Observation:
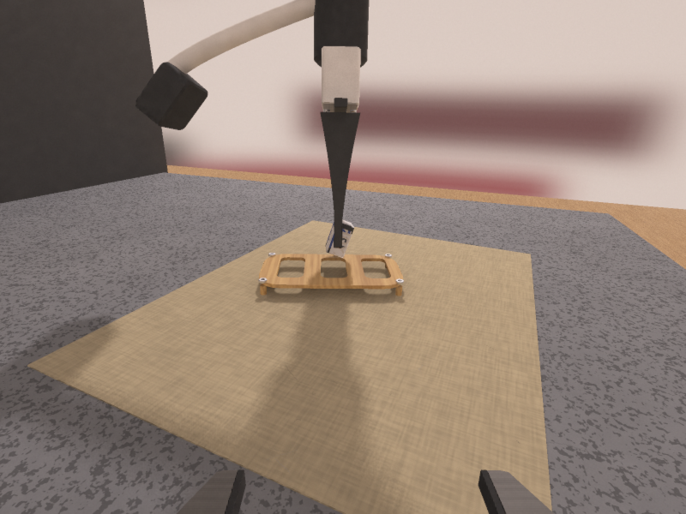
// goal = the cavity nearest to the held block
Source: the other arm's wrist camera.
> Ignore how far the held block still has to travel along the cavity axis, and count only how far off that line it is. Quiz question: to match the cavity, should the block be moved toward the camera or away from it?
Toward it

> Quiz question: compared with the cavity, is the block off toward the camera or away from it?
Away from it

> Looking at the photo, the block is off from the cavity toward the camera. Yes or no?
No

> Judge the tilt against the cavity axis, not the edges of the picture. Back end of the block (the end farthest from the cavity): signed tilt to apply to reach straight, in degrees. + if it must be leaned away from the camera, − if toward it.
-11°

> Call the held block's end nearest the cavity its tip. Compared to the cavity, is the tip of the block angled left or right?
Left.
